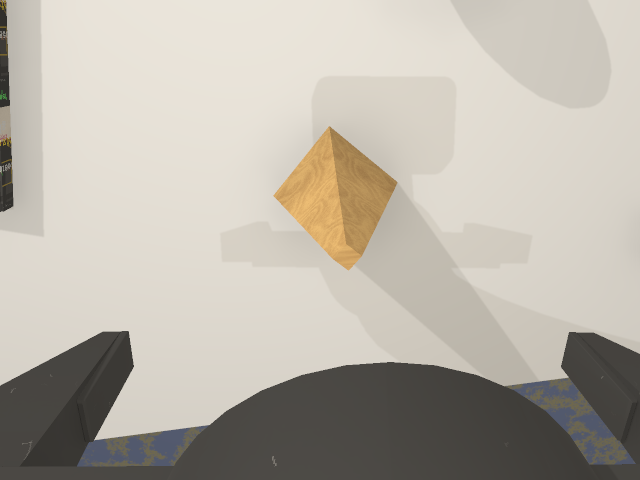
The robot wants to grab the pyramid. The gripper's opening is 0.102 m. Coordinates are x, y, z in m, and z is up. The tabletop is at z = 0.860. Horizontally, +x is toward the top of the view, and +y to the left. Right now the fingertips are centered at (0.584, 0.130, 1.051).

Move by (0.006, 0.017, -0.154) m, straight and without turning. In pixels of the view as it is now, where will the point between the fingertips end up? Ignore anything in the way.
(295, 169)

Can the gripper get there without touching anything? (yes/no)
no
